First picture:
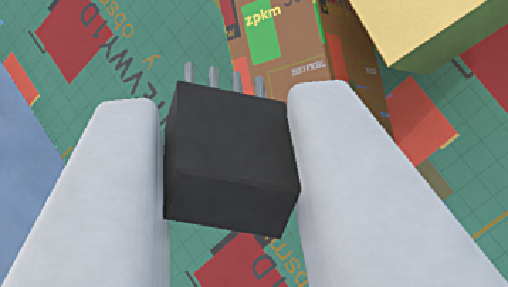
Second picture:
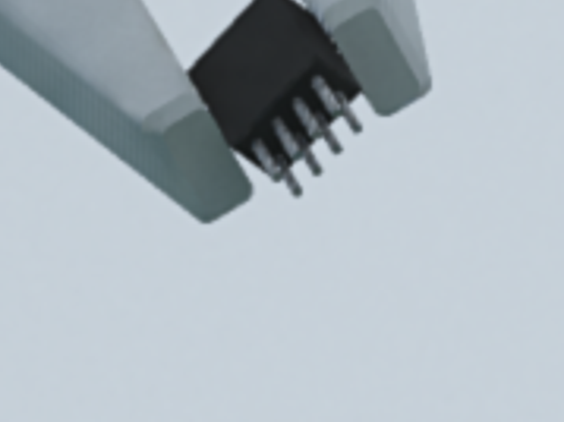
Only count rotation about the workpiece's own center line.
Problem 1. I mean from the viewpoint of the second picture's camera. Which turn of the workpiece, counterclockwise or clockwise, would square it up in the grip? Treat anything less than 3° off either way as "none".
clockwise
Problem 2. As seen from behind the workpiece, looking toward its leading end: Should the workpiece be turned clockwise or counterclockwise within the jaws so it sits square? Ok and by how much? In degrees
19.5° counterclockwise
